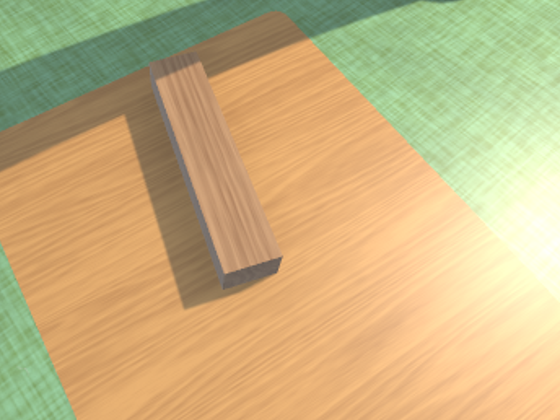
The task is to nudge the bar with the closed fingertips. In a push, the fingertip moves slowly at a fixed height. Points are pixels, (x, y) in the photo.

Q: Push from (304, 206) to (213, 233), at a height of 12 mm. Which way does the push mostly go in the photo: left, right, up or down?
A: left

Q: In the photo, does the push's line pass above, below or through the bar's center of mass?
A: Below it

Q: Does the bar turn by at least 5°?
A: Yes
